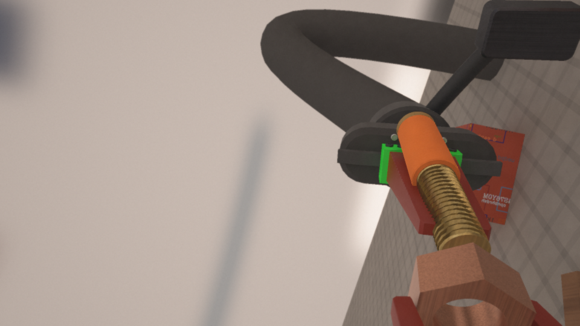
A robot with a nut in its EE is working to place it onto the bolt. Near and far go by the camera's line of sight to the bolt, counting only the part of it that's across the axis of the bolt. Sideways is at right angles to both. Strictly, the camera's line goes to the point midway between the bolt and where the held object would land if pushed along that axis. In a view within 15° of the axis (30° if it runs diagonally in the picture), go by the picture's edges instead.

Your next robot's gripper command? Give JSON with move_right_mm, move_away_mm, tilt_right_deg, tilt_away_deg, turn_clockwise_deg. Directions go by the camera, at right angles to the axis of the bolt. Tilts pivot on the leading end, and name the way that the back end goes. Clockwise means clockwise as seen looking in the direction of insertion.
{"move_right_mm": 5.5, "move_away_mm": 6.2, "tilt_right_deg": 4, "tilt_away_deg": 5, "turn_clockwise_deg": 0}

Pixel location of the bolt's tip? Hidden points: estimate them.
(465, 252)

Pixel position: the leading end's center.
(460, 284)

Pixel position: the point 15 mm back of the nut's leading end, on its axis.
(468, 319)

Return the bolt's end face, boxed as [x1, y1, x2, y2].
[440, 234, 489, 269]

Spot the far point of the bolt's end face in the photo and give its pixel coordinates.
(470, 268)

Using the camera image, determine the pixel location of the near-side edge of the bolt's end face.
(459, 235)

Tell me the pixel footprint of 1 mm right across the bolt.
2.7

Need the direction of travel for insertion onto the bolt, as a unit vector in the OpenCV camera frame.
[0.12, -0.49, 0.86]

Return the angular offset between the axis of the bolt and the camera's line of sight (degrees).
45°

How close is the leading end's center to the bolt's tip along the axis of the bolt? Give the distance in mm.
20 mm

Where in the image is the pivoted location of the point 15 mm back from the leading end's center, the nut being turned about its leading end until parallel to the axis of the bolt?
(473, 321)

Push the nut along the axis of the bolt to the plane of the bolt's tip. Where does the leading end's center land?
(446, 244)
